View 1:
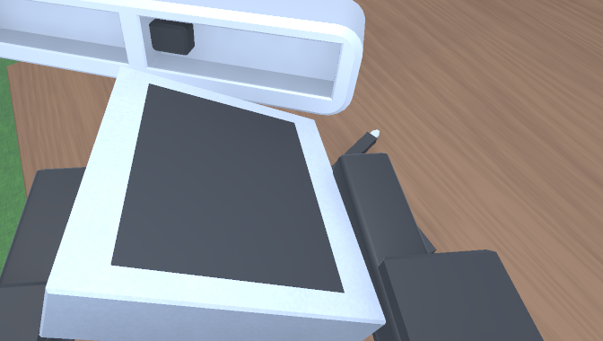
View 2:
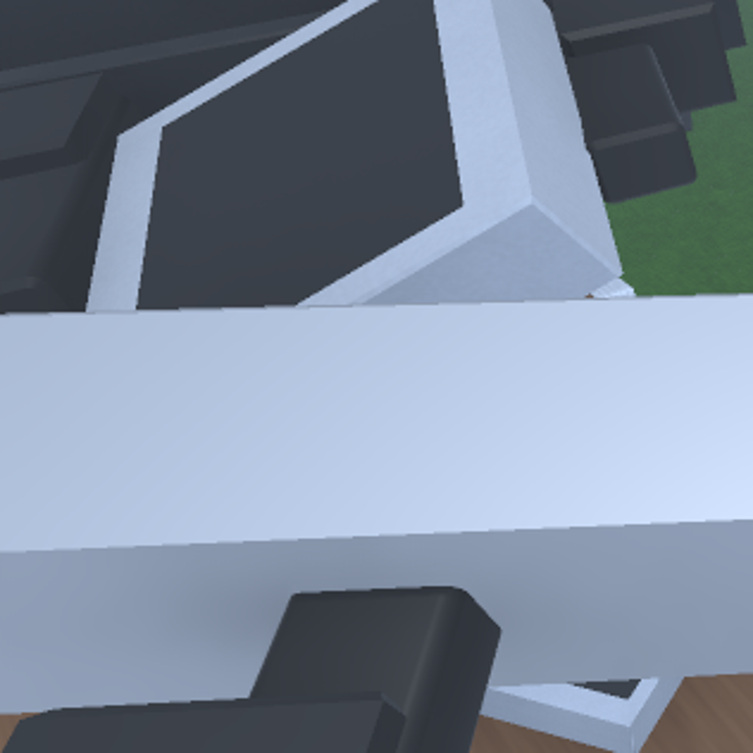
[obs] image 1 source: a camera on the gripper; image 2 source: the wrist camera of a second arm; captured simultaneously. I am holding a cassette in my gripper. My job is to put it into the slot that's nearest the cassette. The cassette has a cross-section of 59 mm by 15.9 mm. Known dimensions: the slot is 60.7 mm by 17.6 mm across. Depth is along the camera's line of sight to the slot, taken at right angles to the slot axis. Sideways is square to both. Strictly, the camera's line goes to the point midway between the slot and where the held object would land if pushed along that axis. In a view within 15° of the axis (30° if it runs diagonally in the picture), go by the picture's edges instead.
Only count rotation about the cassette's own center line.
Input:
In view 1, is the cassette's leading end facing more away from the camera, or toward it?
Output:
Away
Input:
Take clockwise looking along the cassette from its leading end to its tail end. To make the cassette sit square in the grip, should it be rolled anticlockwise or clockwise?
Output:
Clockwise
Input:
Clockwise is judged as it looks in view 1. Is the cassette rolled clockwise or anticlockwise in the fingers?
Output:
Clockwise
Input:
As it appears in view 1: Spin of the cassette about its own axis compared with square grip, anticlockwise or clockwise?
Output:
Clockwise
